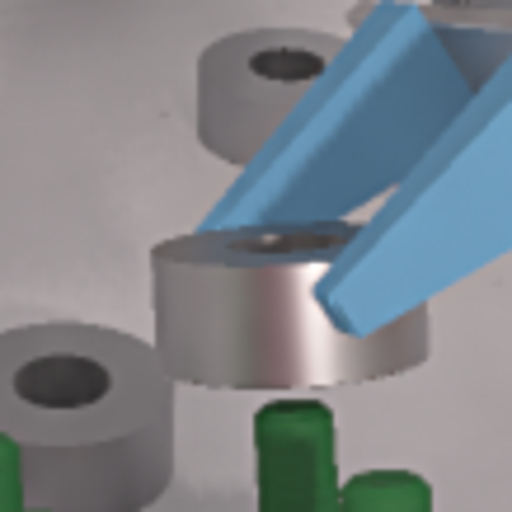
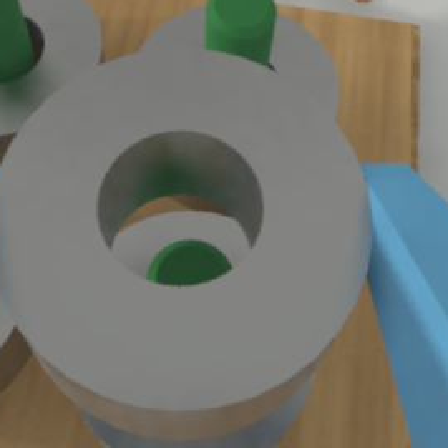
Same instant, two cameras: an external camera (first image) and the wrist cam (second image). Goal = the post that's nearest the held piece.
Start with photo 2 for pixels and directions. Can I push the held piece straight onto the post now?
Yes. It's lined up and straight, so push it straight on.
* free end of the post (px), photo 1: [292, 405]
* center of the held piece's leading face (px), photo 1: [293, 359]
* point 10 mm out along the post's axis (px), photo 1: [289, 350]
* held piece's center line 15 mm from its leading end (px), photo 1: [288, 276]
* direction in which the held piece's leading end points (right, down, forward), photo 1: [0.06, 1.00, -0.01]
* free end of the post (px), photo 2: [190, 278]
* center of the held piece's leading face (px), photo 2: [180, 260]
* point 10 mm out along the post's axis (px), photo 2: [191, 256]
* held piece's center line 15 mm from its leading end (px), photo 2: [180, 222]
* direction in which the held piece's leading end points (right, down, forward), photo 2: [0.00, 0.57, 0.82]
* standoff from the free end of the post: 8.5 mm
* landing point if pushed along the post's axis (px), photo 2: [181, 279]
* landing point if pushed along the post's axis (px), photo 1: [296, 406]

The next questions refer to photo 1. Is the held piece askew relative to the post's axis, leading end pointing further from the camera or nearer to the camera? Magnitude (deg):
0°

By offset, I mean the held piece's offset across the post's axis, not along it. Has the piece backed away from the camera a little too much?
No

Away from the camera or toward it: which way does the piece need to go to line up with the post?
away
